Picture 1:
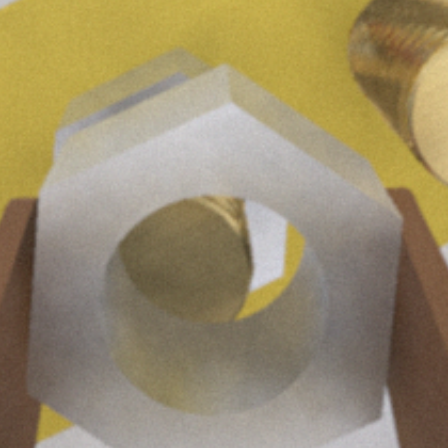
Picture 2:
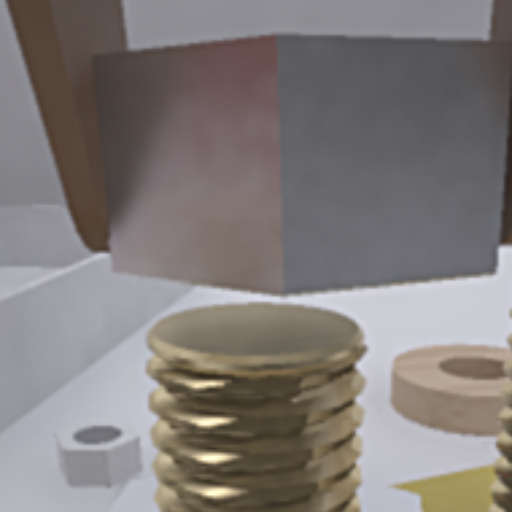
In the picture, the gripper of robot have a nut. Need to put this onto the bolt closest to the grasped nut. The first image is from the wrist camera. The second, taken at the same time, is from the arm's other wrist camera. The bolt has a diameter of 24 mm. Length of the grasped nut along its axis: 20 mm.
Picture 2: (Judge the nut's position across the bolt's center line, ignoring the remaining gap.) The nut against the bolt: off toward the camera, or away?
away

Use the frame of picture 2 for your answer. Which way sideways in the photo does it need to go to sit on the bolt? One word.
left

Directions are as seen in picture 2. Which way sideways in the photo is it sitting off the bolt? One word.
right

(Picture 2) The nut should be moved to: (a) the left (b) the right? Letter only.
a
